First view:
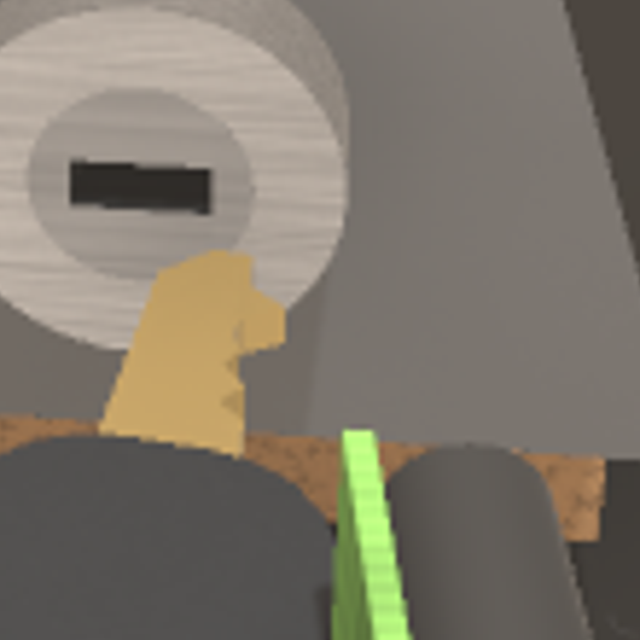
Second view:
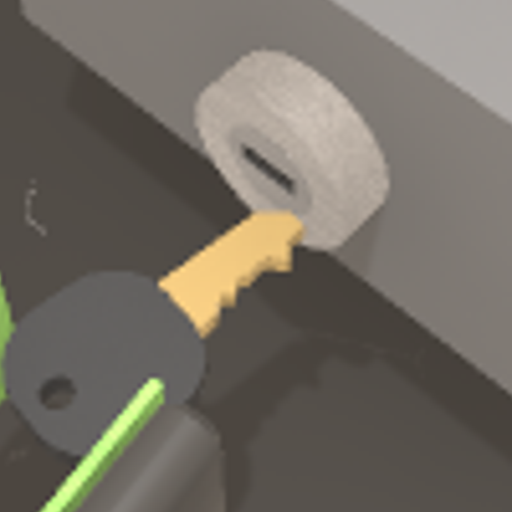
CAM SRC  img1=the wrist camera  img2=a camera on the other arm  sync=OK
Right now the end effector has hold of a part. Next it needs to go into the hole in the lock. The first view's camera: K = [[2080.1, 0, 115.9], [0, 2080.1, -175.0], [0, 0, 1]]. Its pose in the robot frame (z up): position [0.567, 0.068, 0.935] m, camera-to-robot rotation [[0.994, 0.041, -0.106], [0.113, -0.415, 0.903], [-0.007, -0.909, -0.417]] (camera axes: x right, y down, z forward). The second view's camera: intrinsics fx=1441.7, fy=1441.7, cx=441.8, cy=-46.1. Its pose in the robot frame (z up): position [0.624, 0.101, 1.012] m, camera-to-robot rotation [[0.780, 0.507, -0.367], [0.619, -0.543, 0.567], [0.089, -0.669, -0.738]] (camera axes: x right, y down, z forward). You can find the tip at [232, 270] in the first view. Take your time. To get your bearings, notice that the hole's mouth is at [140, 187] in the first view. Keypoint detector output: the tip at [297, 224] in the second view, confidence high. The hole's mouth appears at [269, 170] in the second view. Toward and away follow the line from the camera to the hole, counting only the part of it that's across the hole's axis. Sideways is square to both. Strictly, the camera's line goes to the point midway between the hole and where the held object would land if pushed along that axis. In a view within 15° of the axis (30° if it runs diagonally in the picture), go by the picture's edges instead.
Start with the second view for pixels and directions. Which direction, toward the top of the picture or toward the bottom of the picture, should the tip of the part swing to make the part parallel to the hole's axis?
up

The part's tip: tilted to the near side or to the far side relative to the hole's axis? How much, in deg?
3° to the near side

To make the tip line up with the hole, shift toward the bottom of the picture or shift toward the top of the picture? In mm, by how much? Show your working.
Tip at [297, 224], hole at [269, 170]
Gap along the axis ≈ 1.2 mm
Pushed straight in, it lands at [304, 218]
Its miss has a component of 59.1 px toward the bottom of the picture
Scale that way ≈ 8.1 px/mm
Offset = 59.1 / 8.1 = 7.3 mm
Answer: 7.3 mm up
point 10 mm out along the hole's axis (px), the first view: [122, 287]
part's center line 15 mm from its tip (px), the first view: [180, 431]
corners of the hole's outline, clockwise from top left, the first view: [68, 159], [211, 168], [211, 214], [69, 206]
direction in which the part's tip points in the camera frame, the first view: [0.24, -0.40, 0.88]
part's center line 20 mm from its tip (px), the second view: [165, 322]
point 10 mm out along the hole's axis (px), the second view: [211, 222]
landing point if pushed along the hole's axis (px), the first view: [234, 259]
